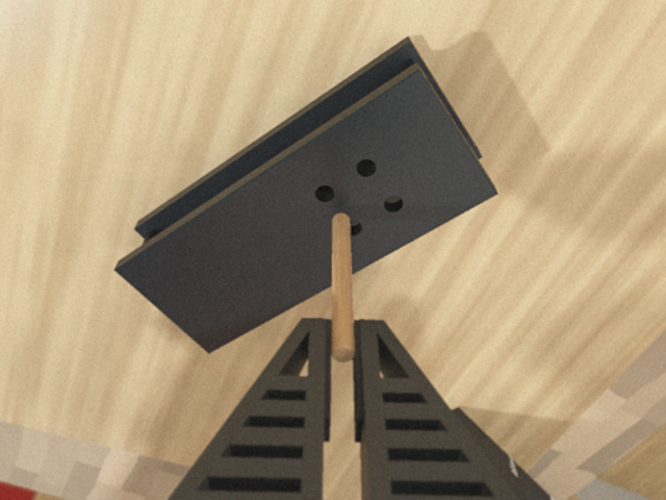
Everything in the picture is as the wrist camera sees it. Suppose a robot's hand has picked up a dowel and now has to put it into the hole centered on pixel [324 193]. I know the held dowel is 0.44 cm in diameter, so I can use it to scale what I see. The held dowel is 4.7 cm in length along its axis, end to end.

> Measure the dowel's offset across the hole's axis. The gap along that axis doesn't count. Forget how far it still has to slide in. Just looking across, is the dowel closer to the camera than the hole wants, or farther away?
farther away
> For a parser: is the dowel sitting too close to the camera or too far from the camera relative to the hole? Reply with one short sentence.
It is too far from the camera.
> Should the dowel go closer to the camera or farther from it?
Closer
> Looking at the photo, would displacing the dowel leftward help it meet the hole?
Yes
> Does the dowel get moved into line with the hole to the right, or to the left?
left
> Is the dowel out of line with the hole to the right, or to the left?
right
